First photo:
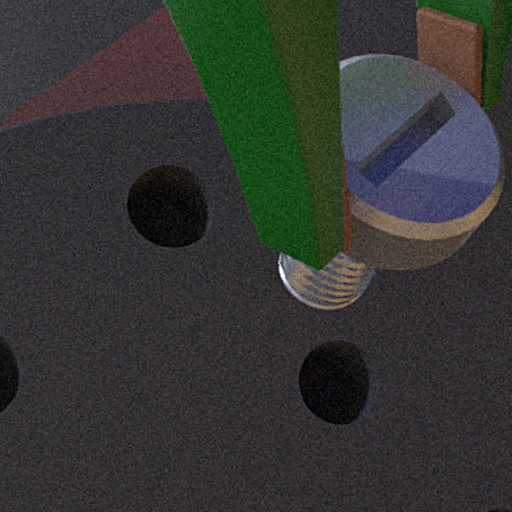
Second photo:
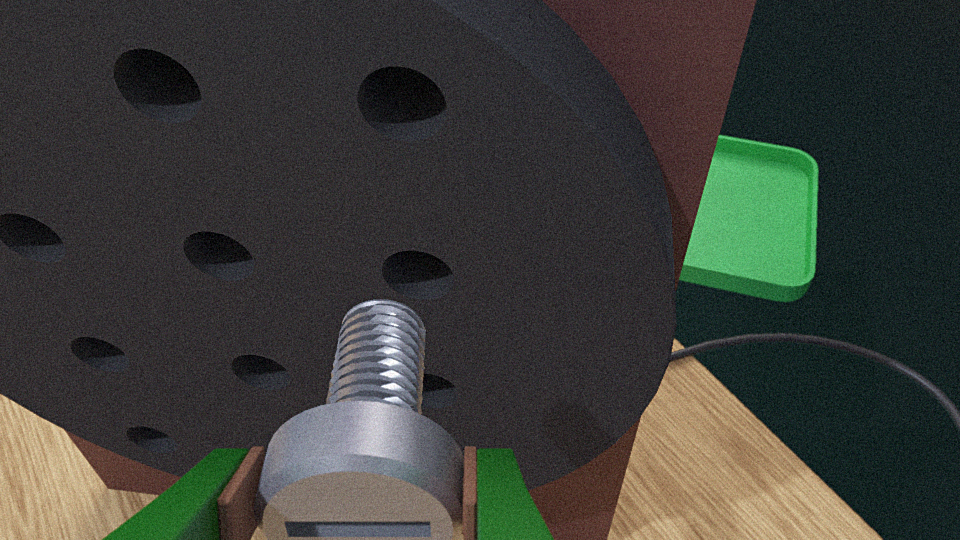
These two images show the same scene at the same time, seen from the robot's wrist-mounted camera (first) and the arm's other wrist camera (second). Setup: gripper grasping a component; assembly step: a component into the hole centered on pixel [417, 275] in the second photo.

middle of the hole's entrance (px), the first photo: (339, 382)
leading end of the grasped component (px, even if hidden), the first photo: (321, 270)
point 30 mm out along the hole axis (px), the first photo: (397, 354)
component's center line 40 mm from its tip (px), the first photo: (406, 142)
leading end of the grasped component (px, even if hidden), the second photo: (383, 328)
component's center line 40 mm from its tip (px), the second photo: (359, 519)
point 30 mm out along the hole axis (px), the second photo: (391, 385)
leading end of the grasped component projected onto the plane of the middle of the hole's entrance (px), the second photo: (414, 215)
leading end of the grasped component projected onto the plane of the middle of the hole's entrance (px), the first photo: (273, 309)
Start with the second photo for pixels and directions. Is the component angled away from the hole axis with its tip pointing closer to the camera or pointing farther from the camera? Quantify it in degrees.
farther, 10°
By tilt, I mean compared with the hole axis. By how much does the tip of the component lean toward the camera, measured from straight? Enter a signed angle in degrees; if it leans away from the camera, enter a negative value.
-10°
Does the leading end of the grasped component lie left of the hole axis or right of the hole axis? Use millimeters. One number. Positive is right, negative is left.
-4.1
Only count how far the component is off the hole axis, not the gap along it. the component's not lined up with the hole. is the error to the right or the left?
to the left
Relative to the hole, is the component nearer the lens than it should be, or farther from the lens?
Nearer
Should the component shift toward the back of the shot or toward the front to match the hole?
Toward the back
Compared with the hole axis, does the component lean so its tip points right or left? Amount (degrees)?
left, 6°
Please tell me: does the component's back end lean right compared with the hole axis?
yes
